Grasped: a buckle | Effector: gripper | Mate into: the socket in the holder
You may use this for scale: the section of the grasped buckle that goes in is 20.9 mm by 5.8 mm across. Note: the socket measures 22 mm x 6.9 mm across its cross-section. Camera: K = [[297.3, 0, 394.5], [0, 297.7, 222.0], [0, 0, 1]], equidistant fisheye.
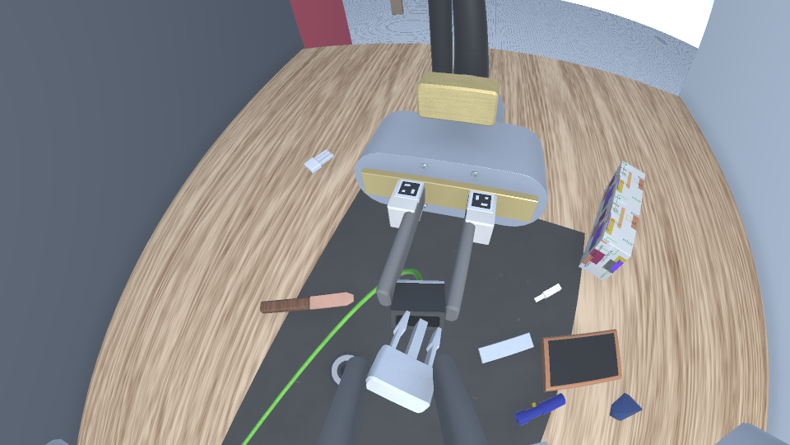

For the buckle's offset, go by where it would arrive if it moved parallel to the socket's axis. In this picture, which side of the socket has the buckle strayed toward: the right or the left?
It has strayed toward the right.

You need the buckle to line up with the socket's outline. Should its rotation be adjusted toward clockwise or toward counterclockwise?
It should be adjusted toward counterclockwise.

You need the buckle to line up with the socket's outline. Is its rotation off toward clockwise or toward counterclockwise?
It's off toward clockwise.

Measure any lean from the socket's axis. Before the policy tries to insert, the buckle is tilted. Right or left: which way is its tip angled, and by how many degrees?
Right, 9 degrees

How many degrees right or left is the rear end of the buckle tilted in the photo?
9° left.

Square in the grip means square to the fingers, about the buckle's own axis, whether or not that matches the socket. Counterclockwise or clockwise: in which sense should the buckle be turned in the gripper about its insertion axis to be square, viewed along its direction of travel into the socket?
Counterclockwise

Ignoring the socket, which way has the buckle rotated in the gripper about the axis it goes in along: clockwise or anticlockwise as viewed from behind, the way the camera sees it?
clockwise

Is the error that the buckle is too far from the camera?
No

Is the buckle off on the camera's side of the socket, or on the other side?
the camera's side
